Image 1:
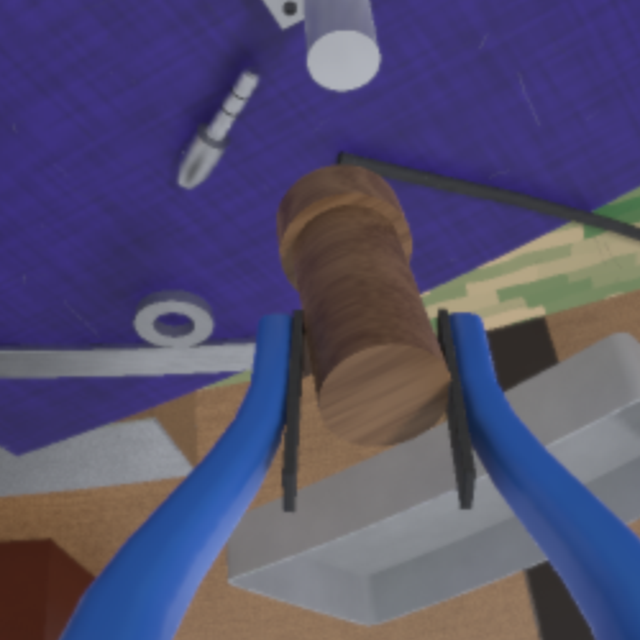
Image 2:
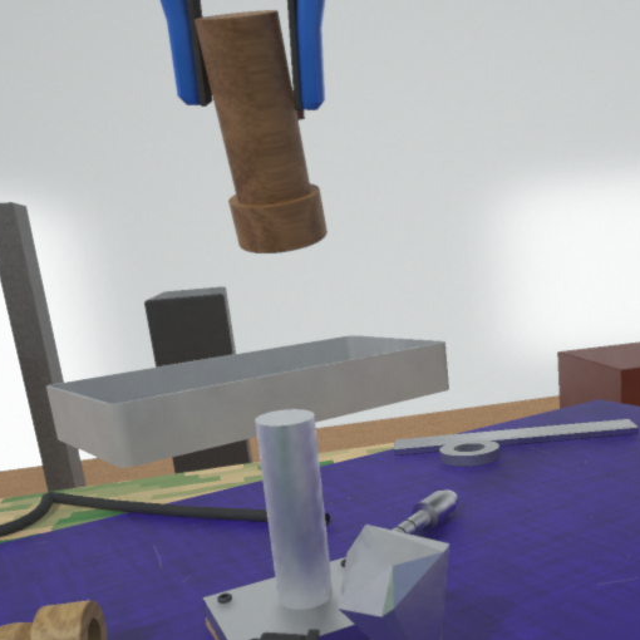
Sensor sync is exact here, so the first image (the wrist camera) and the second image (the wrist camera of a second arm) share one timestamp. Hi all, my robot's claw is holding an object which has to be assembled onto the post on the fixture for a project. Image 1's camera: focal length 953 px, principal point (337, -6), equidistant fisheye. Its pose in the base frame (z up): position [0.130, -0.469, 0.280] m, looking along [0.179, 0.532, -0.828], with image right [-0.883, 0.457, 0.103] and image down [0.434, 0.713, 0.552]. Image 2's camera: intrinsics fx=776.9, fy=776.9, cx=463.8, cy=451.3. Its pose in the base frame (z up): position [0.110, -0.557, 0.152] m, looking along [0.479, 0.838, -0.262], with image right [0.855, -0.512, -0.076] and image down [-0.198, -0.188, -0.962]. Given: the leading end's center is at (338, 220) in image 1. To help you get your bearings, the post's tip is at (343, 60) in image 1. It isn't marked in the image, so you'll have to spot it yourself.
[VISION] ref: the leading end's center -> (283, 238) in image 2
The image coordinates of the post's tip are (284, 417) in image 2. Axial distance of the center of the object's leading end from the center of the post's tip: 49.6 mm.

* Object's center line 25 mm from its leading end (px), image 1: (357, 291)
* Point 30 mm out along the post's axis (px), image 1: (354, 141)
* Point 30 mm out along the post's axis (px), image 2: (272, 313)
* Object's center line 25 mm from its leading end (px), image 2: (263, 142)
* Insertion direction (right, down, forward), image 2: [0.04, 0.95, 0.32]
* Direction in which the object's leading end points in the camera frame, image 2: [0.08, 0.83, 0.55]
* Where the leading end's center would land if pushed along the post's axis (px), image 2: (302, 413)
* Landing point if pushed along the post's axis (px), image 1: (323, 73)
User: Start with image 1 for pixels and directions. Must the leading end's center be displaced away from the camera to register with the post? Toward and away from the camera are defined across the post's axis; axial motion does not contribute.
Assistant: No
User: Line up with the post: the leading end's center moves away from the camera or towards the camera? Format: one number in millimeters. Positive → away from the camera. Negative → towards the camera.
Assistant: -3
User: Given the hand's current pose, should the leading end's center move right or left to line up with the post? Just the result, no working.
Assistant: Right
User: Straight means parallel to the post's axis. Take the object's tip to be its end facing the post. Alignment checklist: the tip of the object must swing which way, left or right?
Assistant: right
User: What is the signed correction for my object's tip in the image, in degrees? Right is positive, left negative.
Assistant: 4.7°
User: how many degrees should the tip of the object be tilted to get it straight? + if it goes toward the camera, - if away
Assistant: +13.8°
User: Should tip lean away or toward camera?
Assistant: toward
